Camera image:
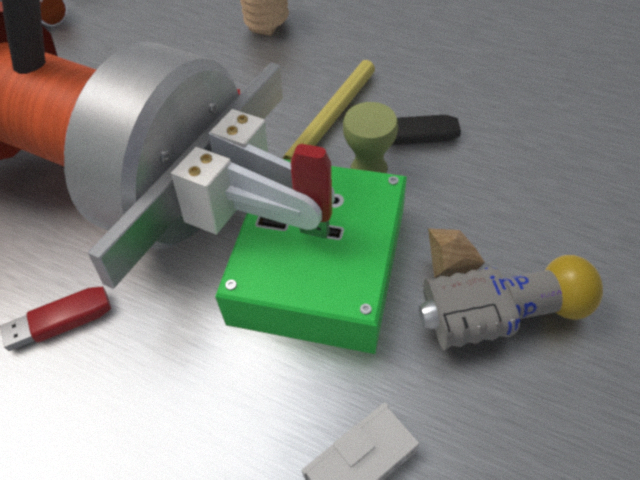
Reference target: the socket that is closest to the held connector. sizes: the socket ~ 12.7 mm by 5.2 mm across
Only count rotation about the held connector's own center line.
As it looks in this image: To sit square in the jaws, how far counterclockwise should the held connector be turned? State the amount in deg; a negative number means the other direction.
-9
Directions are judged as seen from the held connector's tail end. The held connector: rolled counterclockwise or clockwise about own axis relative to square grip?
counterclockwise
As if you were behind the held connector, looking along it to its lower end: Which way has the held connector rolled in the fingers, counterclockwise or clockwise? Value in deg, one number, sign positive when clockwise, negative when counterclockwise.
-9
